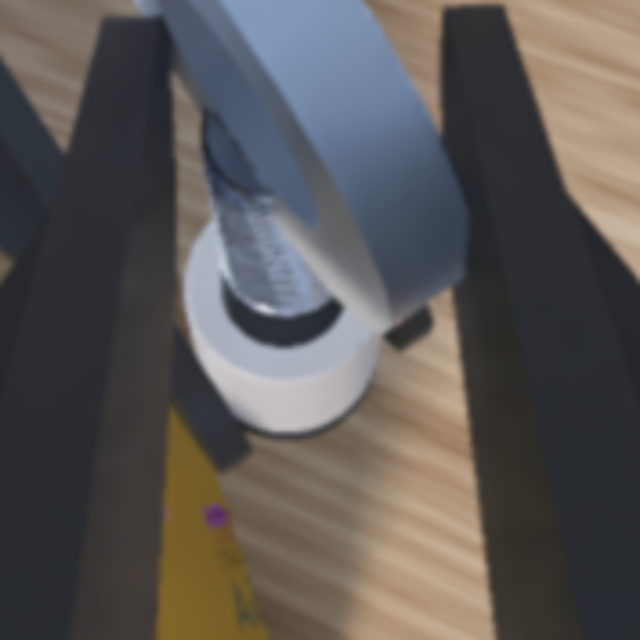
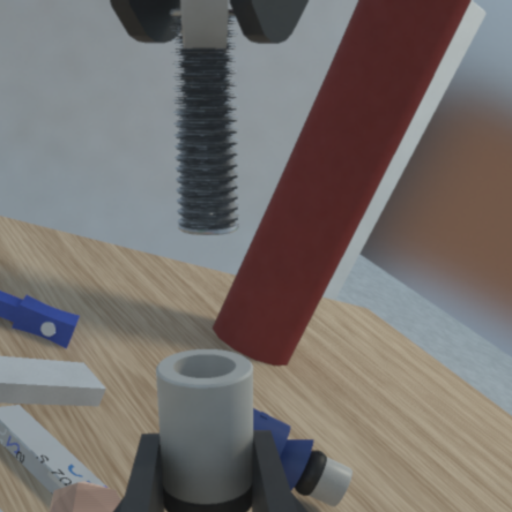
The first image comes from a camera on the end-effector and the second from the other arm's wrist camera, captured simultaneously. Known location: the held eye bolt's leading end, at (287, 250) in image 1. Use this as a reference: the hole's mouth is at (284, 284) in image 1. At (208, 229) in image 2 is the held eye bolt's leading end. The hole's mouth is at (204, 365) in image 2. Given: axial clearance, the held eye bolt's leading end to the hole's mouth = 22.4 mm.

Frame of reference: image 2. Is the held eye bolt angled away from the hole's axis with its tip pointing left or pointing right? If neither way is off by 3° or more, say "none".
none

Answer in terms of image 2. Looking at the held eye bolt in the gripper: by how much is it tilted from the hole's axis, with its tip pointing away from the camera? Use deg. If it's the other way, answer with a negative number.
0

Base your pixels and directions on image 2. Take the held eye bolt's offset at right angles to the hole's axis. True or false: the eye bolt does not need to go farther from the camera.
True

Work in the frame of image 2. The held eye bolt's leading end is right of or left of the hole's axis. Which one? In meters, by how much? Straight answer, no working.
0.001 m right
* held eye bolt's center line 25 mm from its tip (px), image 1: (282, 152)
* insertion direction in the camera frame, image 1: [-0.05, 0.37, 0.93]
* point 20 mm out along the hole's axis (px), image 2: (201, 248)
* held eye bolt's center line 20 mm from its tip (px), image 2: (205, 91)
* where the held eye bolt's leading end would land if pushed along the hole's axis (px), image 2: (211, 360)
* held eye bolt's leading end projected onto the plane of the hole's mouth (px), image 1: (290, 318)
